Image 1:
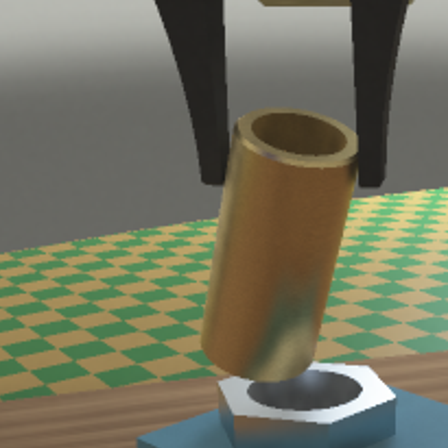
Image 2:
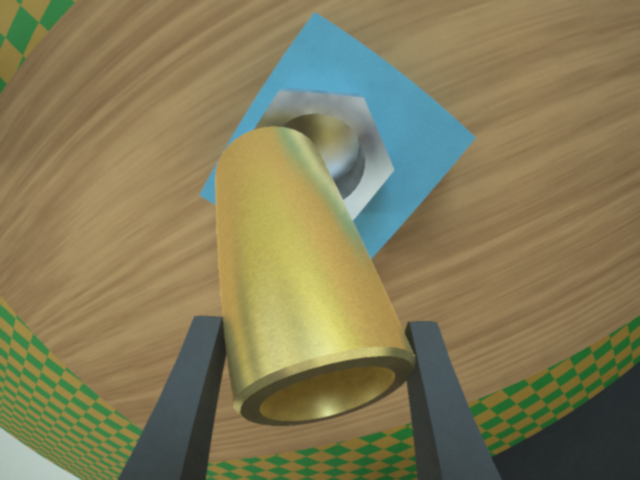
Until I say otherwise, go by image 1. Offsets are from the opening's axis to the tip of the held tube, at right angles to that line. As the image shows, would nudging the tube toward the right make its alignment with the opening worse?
No
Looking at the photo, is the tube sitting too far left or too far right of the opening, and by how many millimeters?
Too far left, 14 mm
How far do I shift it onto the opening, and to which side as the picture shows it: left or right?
14 mm to the right
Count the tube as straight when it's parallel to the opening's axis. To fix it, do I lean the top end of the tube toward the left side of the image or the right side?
Left side
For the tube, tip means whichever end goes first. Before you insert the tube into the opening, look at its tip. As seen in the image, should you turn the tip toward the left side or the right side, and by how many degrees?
The right side, 11 degrees
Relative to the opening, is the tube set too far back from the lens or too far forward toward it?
Too far back from the lens, 3 mm.
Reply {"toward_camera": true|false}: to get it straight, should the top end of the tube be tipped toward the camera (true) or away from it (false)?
{"toward_camera": false}
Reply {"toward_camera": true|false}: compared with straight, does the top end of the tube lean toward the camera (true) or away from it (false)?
{"toward_camera": true}
